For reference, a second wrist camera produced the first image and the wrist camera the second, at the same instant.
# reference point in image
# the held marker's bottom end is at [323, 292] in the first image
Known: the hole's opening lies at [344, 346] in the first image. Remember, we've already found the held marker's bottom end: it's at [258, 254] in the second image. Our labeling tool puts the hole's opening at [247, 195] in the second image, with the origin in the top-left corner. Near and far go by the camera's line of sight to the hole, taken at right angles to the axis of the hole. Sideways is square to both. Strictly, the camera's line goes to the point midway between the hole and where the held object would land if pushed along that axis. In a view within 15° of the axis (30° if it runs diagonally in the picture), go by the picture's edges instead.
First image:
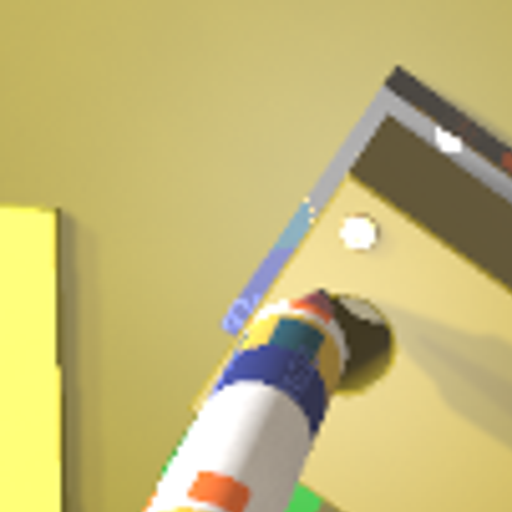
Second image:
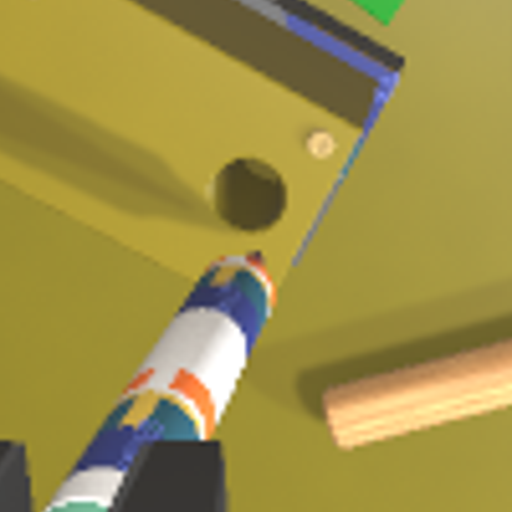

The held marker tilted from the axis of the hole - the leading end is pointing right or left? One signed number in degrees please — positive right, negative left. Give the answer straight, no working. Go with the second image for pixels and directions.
+1
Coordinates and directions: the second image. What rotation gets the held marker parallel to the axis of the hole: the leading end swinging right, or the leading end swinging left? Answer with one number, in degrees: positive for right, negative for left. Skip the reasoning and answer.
-1
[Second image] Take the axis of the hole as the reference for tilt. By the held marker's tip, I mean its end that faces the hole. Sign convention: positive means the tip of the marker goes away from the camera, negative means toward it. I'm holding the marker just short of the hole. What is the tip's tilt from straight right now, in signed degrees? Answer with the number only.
2
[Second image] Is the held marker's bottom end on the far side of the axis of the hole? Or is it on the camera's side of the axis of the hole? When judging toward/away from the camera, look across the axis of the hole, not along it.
Far side
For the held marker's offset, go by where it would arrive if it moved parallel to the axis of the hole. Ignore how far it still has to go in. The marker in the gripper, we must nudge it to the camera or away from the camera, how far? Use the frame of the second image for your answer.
To the camera, 6.7 mm.
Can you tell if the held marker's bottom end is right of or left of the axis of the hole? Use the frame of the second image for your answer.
Right
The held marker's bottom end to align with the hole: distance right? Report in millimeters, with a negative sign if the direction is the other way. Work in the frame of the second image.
-6.5
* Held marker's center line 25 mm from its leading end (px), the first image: [294, 352]
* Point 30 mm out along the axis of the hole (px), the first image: [311, 413]
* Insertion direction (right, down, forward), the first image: [0.00, -0.40, 0.91]
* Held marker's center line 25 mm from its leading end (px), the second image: [235, 293]
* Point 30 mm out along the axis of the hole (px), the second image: [220, 243]
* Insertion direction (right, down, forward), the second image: [0.00, -0.41, 0.91]
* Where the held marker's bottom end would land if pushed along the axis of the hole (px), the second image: [263, 243]
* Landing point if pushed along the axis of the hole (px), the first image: [330, 280]
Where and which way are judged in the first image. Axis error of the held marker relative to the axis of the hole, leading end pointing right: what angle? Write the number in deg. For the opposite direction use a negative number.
-1
